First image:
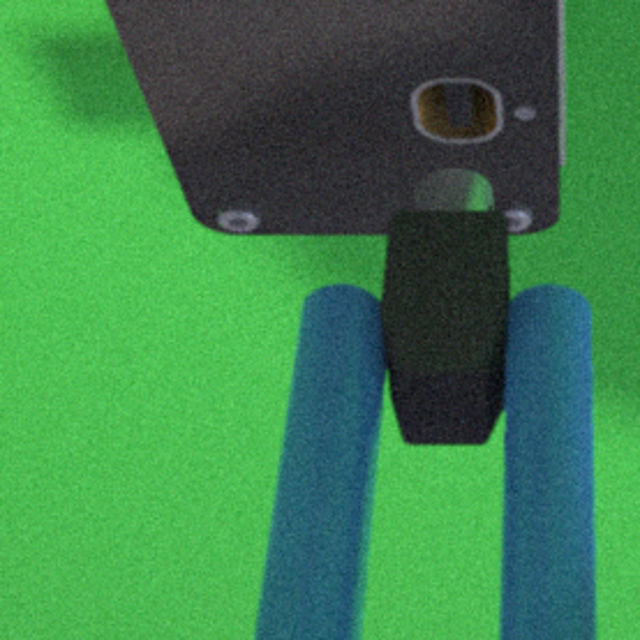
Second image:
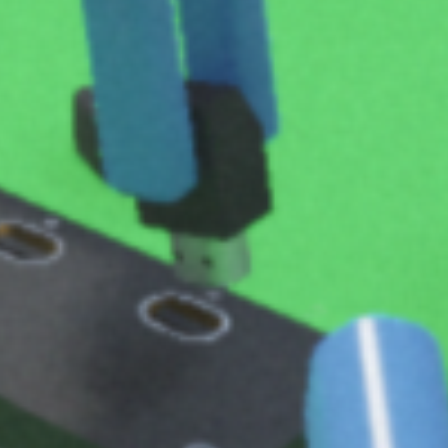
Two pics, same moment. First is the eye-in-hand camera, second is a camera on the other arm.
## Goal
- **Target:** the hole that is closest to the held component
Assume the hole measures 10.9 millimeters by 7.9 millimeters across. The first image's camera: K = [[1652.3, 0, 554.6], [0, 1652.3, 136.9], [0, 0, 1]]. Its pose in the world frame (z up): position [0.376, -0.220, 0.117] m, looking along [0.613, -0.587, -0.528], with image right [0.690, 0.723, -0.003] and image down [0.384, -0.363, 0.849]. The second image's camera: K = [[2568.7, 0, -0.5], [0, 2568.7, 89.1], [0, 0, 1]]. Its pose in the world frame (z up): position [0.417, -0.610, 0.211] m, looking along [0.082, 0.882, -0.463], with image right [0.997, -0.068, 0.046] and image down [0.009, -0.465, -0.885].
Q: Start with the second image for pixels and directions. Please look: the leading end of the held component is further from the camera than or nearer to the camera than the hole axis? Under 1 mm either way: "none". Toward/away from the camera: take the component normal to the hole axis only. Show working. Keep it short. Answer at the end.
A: The second image: tip at (213, 273), hole at (184, 317)
The first image: tip at (455, 204), hole at (457, 111)
Let g be the gap along the axis, d the offset away from the second image's camera, and s the offset to the right in the second image
s ≈ 3.2 mm
In the second image it looks 6.0 mm out along the axis: 0.84 g + 0.53 d = 6.0
In the first image it looks 9.3 mm out along the axis: 0.84 g - 0.33 d + 0.43 s = 9.3
Solving: g = 8.6 mm, d = -2.2 mm
Answer: Nearer
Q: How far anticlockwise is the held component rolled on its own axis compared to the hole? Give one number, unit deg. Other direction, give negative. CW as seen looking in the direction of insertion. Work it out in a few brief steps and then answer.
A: Across its tip, its midline runs from (181, 268) to (245, 279)
Matched to the hole, that would run from (180, 268) to (246, 279)
So it's rolled about 1° clockwise
Answer: -1
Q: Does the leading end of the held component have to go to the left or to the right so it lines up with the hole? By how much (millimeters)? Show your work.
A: Tip at (213, 273), hole at (184, 317)
Gap along the axis ≈ 8.6 mm
Pushed straight in, it lands at (207, 328)
Its miss has a component of 24.5 px to the right
Scale that way ≈ 7.55 px/mm
Offset = 24.5 / 7.55 = 3.2 mm
Answer: Left, 3.2 mm
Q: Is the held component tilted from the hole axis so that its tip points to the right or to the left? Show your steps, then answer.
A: Tip at (213, 273)
20 mm back along its center line: (194, 130)
If it were straight, that would be at (226, 139)
The difference has a component of 32.7 px to the left
At about 7.84 px/mm, that's 32.7 / 7.84 = 4.2 mm
Its back end leans asin(4.2 / 20) = 12° that way, so its tip points to the right
Answer: Right
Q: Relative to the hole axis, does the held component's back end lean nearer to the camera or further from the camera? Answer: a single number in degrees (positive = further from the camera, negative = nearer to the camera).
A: 8
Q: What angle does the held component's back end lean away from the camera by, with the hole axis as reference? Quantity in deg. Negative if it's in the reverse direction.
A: 8
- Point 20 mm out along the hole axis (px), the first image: (450, 289)
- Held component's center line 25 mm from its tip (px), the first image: (443, 406)
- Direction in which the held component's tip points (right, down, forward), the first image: [0.00, -0.69, 0.72]
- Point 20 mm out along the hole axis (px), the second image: (196, 187)
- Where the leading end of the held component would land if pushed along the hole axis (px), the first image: (458, 131)
